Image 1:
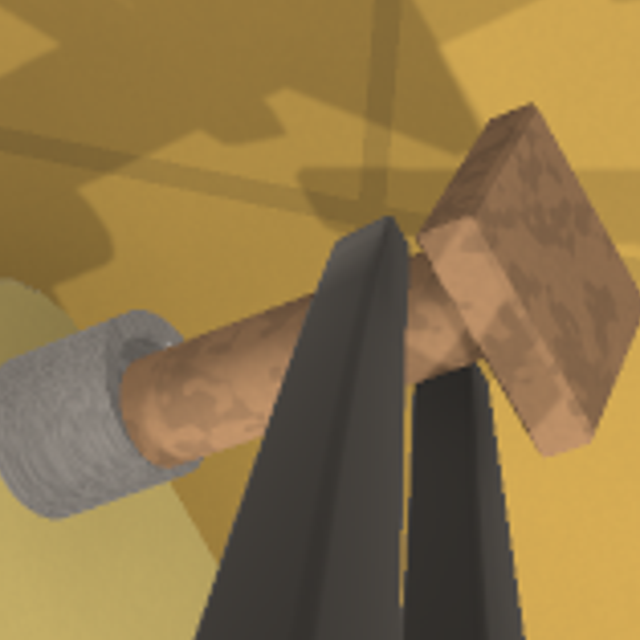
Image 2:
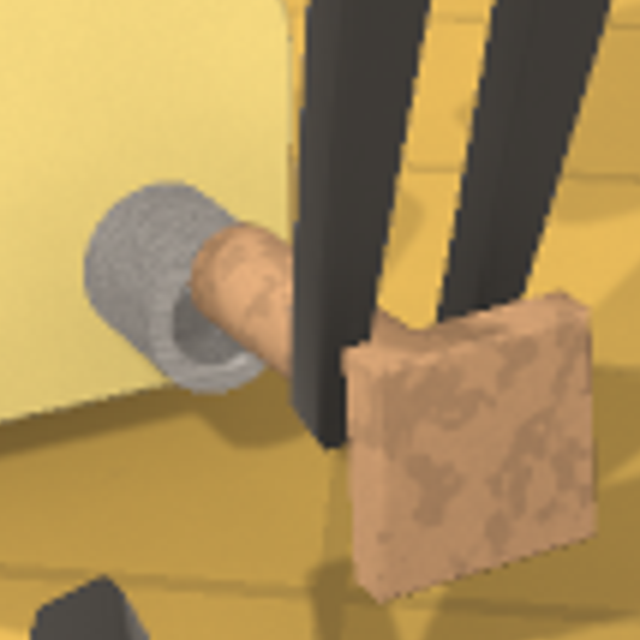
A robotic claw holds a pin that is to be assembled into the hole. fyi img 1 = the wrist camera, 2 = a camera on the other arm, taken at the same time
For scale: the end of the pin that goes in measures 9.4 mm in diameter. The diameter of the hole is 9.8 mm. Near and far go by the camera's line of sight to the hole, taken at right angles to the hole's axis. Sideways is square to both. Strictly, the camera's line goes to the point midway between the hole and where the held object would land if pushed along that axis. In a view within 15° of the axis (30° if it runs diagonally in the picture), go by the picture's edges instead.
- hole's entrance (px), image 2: (224, 314)
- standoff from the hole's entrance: 2.2 mm
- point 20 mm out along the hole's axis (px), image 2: (341, 411)
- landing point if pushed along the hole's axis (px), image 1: (136, 420)
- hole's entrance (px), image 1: (159, 391)
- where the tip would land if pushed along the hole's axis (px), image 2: (224, 264)
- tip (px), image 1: (157, 412)
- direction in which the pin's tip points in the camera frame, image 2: [-0.40, -0.21, 0.89]
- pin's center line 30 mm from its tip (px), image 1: (459, 302)
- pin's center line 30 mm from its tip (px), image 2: (422, 408)

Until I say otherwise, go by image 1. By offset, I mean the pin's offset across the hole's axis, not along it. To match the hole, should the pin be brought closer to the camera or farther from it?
Farther
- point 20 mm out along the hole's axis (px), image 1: (352, 318)
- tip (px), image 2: (237, 274)
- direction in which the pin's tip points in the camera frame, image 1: [-0.83, 0.36, 0.43]

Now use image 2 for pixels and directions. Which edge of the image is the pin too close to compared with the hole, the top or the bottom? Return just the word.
top

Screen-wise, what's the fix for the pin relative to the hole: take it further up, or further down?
Take it further down on the screen.
